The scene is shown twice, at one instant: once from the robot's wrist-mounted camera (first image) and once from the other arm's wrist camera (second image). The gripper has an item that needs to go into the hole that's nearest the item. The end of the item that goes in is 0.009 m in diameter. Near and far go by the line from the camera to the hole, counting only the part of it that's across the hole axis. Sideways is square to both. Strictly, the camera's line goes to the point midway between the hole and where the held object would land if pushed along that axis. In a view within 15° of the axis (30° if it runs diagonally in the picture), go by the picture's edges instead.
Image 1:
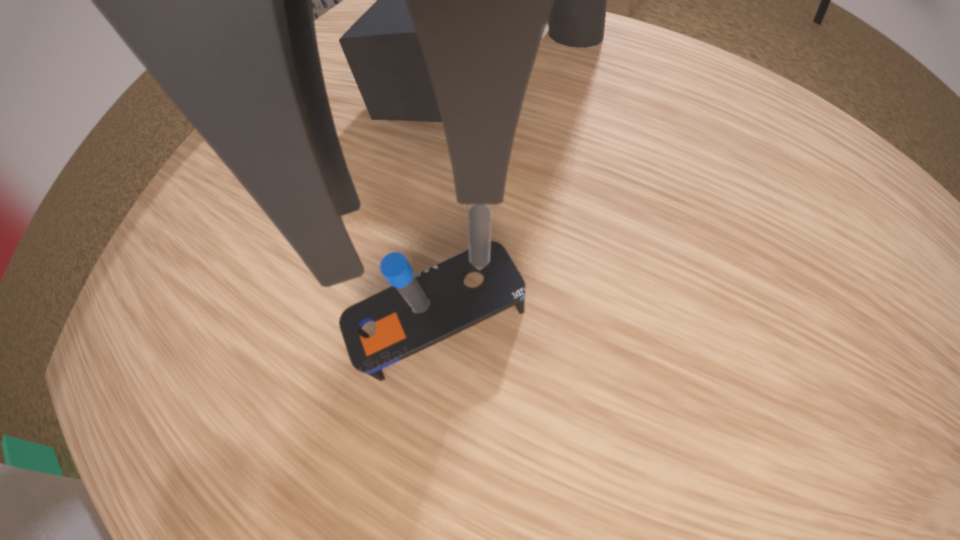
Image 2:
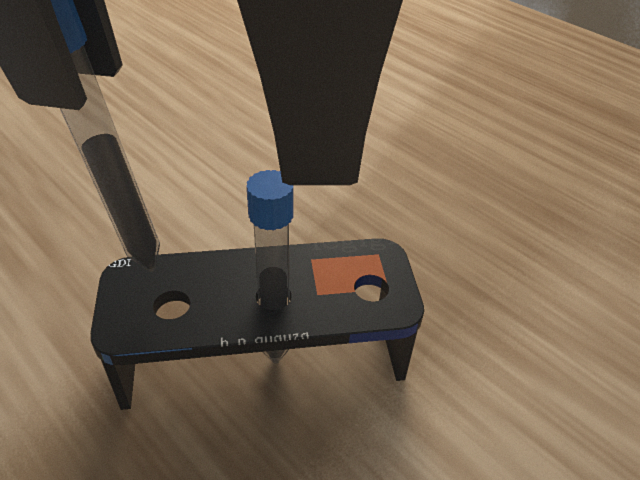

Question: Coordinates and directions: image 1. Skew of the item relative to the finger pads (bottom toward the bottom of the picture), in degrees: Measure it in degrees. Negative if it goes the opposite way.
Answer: 0

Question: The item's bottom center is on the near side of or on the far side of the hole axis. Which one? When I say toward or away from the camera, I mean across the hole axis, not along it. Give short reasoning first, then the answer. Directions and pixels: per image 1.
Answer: Image 1: bottom at (479, 267), hole at (472, 277)
Image 2: bottom at (151, 268), hole at (171, 304)
Let g be the gap along the axis, d the offset away from image 1's camera, and s the offset to the right in image 1
s ≈ 4.2 mm
In image 1 it looks 3.5 mm out along the axis: 0.44 g + 0.9 d - 0.02 s = 3.5
In image 2 it looks 10.7 mm out along the axis: 0.65 g - 0.7 d + 0.3 s = 10.7
Solving: g = 12.3 mm, d = -2.0 mm
Answer: Near side
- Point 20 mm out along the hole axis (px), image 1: (467, 258)
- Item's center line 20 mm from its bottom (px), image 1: (479, 243)
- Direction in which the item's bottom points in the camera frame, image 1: [0.00, 0.48, 0.88]
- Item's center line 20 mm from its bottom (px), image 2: (128, 213)
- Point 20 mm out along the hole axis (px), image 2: (160, 254)
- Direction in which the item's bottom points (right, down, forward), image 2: [0.08, 0.71, 0.70]
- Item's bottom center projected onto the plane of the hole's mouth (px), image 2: (158, 297)
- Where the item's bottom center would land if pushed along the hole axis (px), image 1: (482, 278)

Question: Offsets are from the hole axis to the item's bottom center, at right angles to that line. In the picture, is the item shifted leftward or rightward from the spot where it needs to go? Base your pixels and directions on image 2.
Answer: It's shifted leftward.

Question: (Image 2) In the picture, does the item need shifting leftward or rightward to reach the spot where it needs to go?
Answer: It needs shifting rightward.
